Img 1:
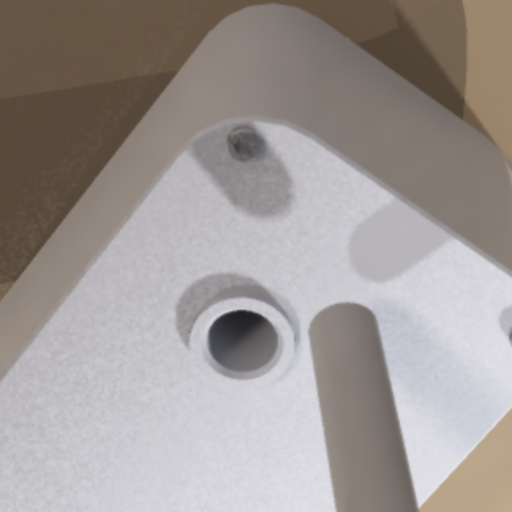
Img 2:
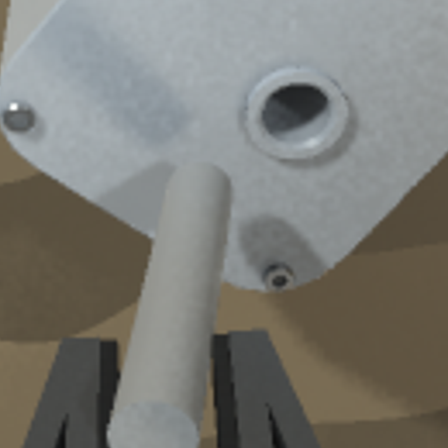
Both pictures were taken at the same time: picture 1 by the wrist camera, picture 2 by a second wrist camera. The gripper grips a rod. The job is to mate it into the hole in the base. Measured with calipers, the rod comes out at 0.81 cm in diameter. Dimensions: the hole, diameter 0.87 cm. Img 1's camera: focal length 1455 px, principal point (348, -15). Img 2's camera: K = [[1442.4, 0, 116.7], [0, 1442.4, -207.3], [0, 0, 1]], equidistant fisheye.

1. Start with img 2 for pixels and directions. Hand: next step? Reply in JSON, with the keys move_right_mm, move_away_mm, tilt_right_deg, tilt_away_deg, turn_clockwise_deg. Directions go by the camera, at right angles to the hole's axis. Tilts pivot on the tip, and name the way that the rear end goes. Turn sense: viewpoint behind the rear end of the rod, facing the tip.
{"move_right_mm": 13.2, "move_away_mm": -4.2, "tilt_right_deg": 6, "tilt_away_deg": 10, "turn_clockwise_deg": 0}
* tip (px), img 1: (343, 330)
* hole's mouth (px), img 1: (242, 344)
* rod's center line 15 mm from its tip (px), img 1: (361, 424)
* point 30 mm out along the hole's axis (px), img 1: (221, 505)
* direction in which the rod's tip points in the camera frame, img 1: [-0.13, -0.46, 0.88]
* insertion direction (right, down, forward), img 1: [0.00, -0.31, 0.95]
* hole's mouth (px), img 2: (297, 116)
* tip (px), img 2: (199, 191)
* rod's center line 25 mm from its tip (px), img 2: (181, 288)
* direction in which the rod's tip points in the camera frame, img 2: [0.13, -0.15, 0.98]
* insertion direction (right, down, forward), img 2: [0.00, -0.31, 0.95]
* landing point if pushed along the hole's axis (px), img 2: (197, 160)
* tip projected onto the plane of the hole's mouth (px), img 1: (343, 298)
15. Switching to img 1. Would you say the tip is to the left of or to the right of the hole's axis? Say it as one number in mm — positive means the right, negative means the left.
12
